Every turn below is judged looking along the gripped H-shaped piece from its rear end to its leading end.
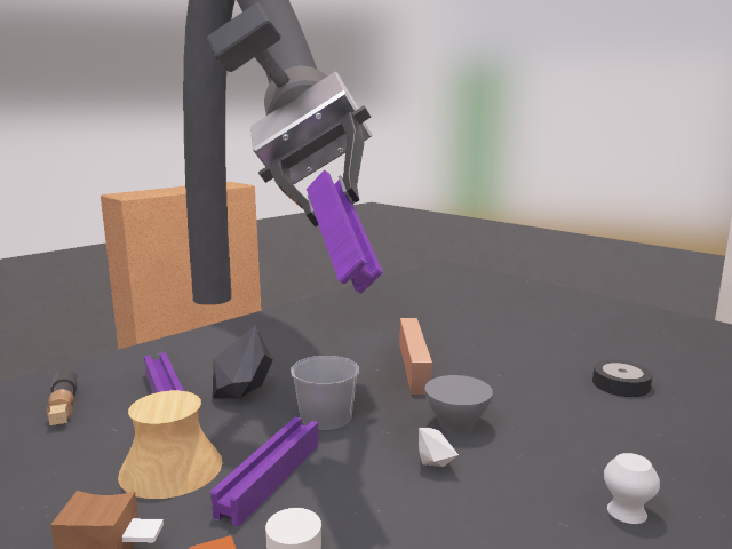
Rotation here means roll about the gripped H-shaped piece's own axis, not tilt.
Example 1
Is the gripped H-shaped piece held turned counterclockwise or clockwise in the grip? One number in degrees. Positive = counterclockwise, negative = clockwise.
-17.0
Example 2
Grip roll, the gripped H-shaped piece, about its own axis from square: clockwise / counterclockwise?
Clockwise
